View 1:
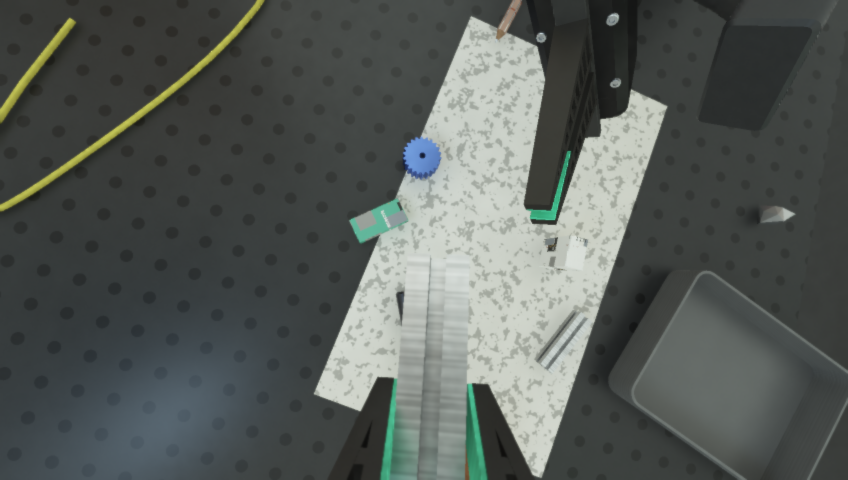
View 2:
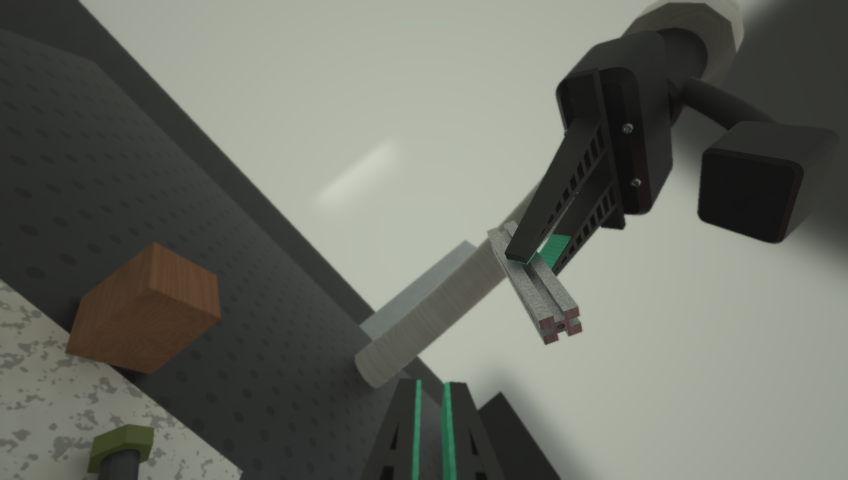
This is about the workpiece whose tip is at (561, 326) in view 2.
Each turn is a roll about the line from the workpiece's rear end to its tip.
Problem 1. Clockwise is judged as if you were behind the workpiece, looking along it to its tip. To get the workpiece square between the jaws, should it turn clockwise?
yes
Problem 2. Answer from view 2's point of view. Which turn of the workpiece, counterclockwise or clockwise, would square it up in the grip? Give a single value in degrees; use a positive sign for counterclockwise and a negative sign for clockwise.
+6
